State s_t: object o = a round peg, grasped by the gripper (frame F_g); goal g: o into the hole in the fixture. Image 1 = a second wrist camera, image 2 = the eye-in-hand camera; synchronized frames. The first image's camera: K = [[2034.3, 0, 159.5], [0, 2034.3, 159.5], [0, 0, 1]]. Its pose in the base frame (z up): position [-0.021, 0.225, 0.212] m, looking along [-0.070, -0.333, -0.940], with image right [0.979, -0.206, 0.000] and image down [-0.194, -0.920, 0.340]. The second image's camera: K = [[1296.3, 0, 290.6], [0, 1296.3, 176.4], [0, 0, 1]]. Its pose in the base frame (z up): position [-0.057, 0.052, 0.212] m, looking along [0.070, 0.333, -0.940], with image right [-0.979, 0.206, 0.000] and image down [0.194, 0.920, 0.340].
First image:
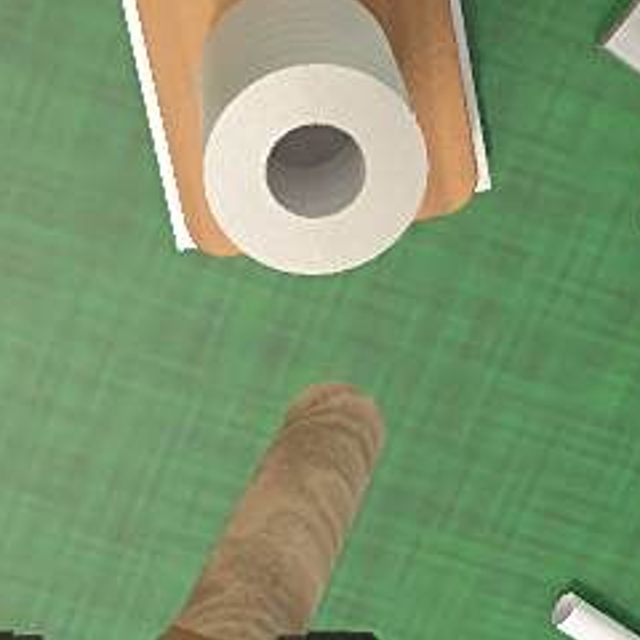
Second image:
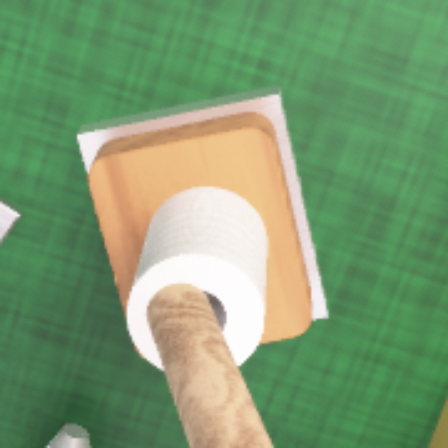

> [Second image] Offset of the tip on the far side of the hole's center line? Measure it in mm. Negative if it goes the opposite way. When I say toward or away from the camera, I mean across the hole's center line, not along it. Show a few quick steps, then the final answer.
The second image: tip at [177, 311], hole at [195, 317]
The first image: tip at [335, 427], hole at [315, 171]
Let g be the gap along the axis, d the offset away from the second image's camera, and s the offset to the right in the second image
s ≈ -3.0 mm
In the second image it looks -0.5 mm out along the axis: 0.44 g + 0.9 d + 0.01 s = -0.5
In the first image it looks 24.8 mm out along the axis: 0.35 g - 0.86 d - 0.36 s = 24.8
Solving: g = 30.2 mm, d = -15.3 mm
Answer: -15.3

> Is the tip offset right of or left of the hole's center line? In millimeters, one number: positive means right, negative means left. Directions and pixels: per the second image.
-3.0

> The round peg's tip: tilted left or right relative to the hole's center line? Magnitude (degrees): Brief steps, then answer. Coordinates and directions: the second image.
Tip at [177, 311]
30 mm back along its center line: [220, 421]
If it were straight, that would be at [158, 413]
The difference has a component of 62.5 px right
At about 7.72 px/mm, that's 62.5 / 7.72 = 8.1 mm
Its rear end leans asin(8.1 / 30) = 16° that way, so its tip points left
Answer: Left, 16 degrees

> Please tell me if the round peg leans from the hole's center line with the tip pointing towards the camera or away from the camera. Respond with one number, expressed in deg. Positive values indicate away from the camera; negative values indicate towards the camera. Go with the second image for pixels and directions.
-1
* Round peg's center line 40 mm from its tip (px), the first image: [242, 626]
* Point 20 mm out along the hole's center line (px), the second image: [187, 372]
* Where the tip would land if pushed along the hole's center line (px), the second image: [192, 235]
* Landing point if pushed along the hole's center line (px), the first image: [313, 303]

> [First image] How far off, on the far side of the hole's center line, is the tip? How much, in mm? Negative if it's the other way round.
15.3

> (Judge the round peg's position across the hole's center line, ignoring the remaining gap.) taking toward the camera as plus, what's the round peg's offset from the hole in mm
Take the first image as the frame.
-15.3 mm
